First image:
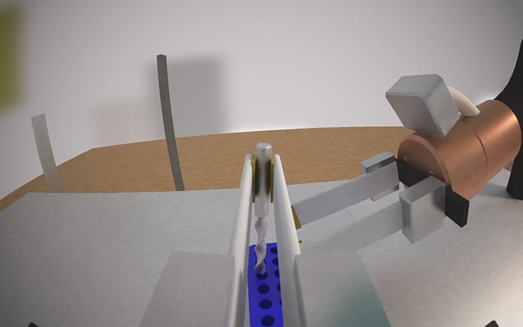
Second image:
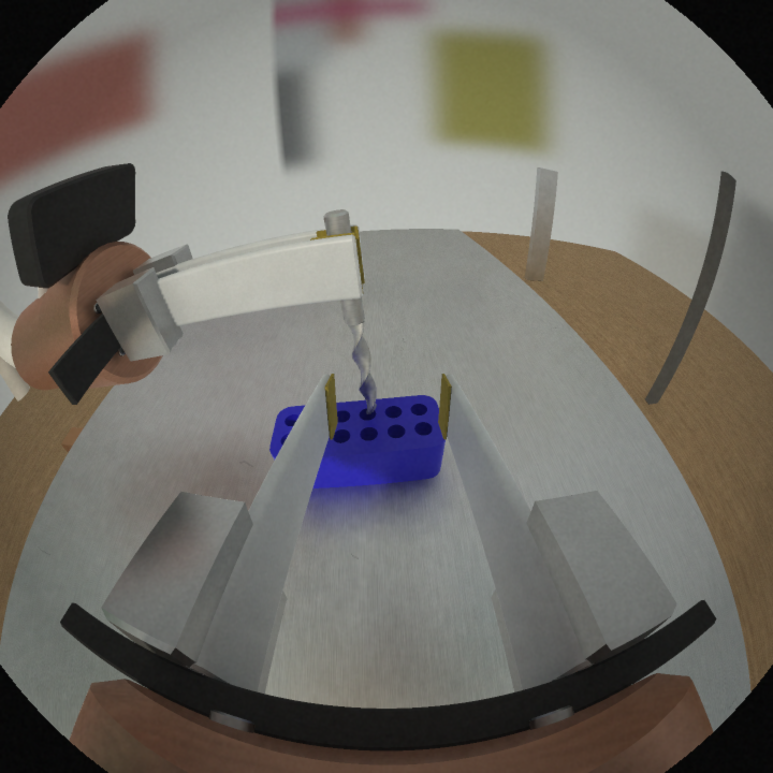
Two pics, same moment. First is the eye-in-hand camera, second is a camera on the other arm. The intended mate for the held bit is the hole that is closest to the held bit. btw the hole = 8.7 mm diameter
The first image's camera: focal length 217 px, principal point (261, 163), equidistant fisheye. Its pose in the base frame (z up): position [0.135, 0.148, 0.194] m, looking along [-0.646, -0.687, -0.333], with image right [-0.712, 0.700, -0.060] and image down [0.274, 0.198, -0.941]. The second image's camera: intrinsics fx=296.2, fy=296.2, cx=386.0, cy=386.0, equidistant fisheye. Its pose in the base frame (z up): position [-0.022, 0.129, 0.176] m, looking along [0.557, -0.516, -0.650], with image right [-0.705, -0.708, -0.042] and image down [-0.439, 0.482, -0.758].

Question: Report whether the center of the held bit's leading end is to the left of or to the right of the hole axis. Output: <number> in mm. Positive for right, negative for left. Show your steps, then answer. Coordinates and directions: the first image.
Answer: Leading end at (259, 271), hole at (262, 275)
Gap along the axis ≈ 2.2 mm
Pushed straight in, it lands at (259, 273)
Its miss has a component of 2.0 px left
Scale that way ≈ 1.35 px/mm
Offset = 2.0 / 1.35 = 1.5 mm
=> -1.5

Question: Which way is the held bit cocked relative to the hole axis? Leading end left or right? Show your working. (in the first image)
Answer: Leading end at (259, 271)
50 mm back along its center line: (261, 219)
If it were straight, that would be at (254, 216)
The difference has a component of 6.8 px right
At about 1.64 px/mm, that's 6.8 / 1.64 = 4.1 mm
Its back end leans asin(4.1 / 50) = 5° that way, so its leading end points left
=> left

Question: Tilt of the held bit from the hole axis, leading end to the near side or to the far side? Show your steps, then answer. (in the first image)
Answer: If it were straight, the held bit would be seen about 42° from end-on
It's seen about 39° from end-on
Its back end leans 42 - 39 = 3° to the near side, so its leading end points to the far side
=> far side

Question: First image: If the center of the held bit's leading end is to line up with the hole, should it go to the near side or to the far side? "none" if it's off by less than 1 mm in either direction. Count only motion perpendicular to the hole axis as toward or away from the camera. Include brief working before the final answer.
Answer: The first image: leading end at (259, 271), hole at (262, 275)
The second image: leading end at (371, 408), hole at (367, 414)
Let g be the gap along the axis, d the offset away from the first image's camera, and s the offset to the right in the first image
s ≈ -1.5 mm
In the first image it looks 3.1 mm out along the axis: 0.66 g + 0.75 d + 0.01 s = 3.1
In the second image it looks 2.3 mm across the axis (right is positive): 1.0 d - 0.06 s = 2.3
Solving: g = 2.2 mm, d = 2.2 mm
=> near side
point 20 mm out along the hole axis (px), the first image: (260, 256)
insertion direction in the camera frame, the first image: [0.06, 0.94, 0.33]
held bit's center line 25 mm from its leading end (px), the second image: (364, 373)
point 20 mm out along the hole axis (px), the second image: (364, 384)
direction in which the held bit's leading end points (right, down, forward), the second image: [0.09, 0.70, 0.71]
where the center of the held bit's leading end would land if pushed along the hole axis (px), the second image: (371, 411)

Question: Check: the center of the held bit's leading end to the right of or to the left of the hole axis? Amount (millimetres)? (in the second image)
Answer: 2.3 mm right
